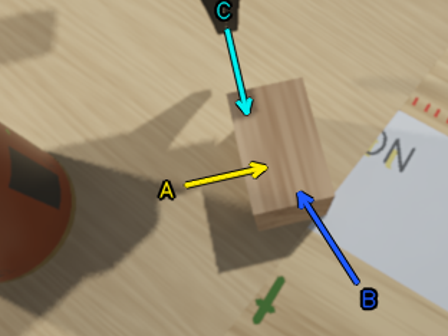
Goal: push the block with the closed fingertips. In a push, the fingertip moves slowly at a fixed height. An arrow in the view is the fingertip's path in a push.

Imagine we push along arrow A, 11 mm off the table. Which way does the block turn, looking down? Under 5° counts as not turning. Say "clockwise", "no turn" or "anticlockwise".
no turn
